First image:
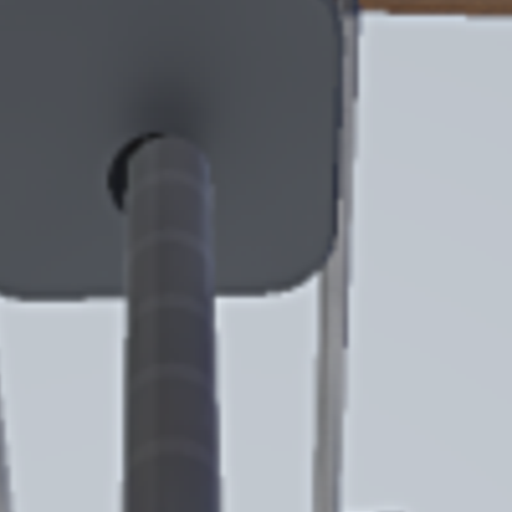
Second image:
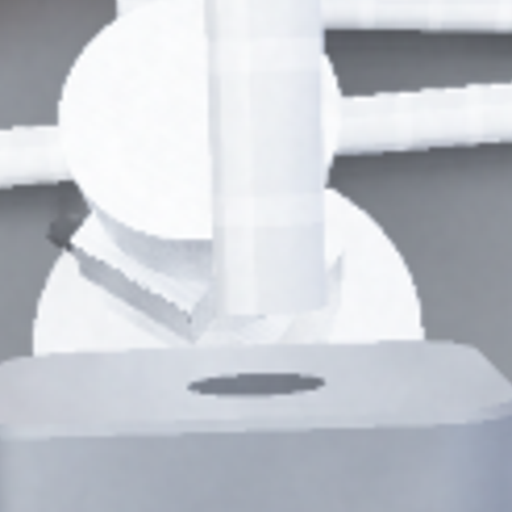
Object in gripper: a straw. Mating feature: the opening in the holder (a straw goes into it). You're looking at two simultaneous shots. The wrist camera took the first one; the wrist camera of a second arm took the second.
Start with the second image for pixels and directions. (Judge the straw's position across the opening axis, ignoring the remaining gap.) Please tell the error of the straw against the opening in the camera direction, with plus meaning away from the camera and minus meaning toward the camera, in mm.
+3.6 mm
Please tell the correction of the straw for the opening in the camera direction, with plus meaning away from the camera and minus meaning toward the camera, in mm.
-3.6 mm
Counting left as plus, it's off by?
-1.3 mm
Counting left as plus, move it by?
1.3 mm
